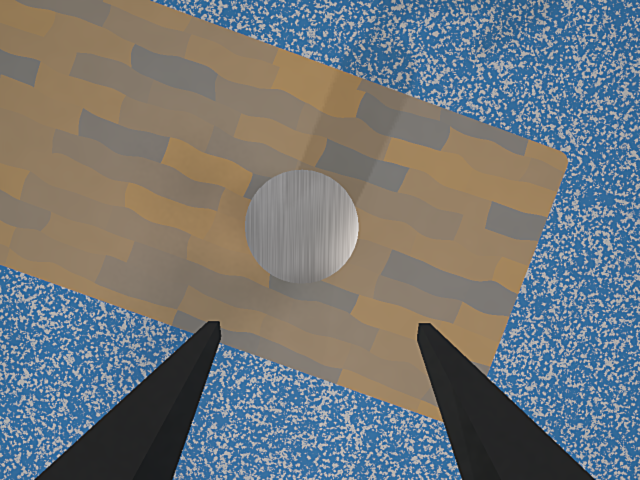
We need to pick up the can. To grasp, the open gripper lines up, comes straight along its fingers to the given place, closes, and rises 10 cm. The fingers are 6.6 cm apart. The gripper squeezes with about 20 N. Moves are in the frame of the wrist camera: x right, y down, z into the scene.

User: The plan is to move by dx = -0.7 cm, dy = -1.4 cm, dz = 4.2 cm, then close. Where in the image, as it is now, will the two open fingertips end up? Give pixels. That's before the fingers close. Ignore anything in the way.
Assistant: [230, 274] and [376, 276]

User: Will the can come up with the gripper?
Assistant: No

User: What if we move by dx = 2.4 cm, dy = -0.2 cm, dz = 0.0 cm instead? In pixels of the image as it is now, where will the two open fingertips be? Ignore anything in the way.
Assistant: [292, 322] and [489, 324]

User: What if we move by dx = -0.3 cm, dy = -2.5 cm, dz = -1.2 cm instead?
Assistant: [198, 257] and [416, 259]

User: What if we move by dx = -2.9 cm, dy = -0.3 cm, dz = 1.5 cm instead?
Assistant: [154, 310] and [330, 311]

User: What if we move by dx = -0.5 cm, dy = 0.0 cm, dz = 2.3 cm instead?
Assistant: [224, 315] and [390, 317]

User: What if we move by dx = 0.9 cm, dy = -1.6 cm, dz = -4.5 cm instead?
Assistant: [203, 307] and [517, 310]

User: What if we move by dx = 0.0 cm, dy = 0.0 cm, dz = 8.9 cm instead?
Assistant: [262, 291] and [376, 292]

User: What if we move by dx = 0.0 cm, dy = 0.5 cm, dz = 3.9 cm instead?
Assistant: [244, 319] and [394, 320]

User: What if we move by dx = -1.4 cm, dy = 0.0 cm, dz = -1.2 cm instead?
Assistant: [162, 338] and [381, 340]
